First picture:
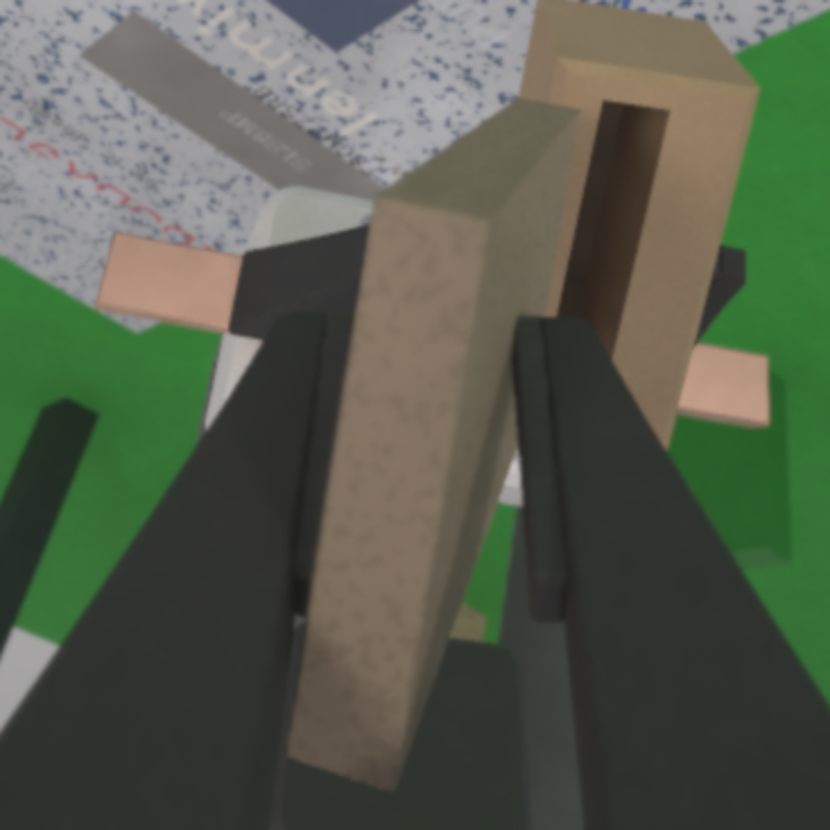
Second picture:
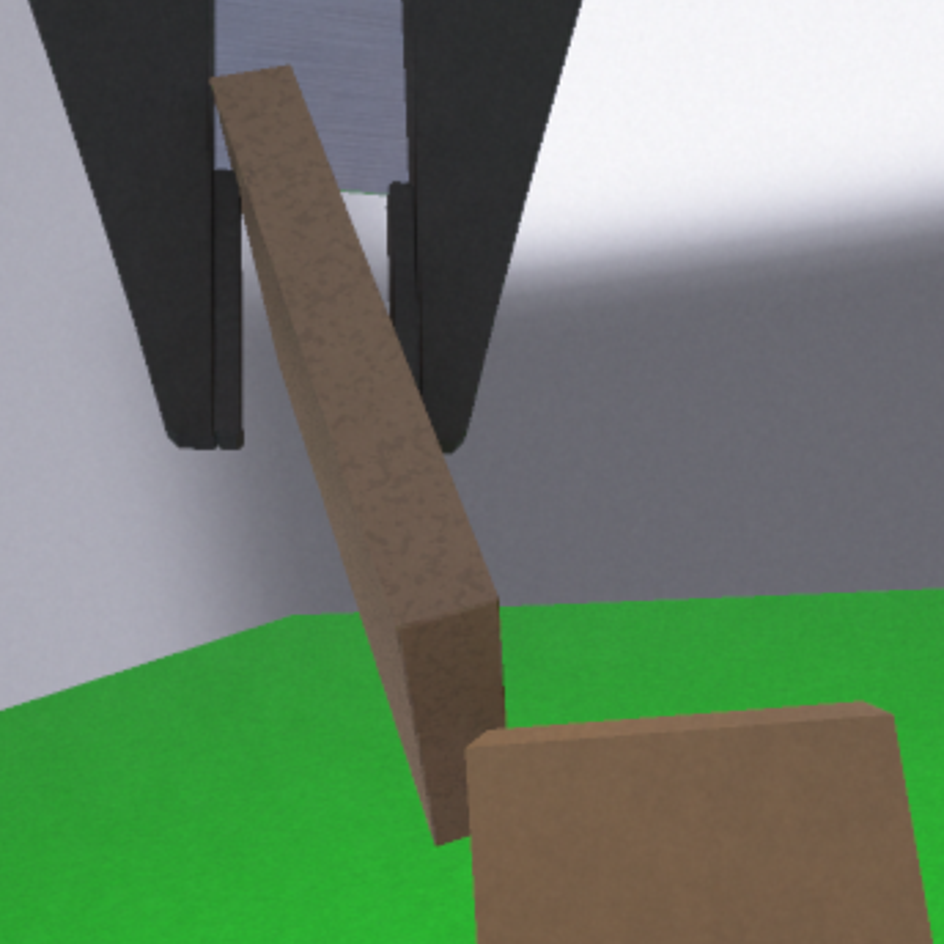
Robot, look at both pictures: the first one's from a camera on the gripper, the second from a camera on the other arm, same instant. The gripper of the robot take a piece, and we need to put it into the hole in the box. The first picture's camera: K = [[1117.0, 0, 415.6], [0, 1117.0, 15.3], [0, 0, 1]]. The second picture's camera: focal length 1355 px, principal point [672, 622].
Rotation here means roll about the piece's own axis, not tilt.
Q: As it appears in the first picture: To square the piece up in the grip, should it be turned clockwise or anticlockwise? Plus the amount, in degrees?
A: anticlockwise, 9°
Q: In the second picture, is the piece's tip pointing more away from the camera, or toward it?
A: toward
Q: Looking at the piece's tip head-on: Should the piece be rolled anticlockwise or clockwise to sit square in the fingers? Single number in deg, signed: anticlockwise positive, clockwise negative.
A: -9
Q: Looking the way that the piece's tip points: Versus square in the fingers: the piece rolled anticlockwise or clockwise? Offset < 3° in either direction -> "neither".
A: clockwise
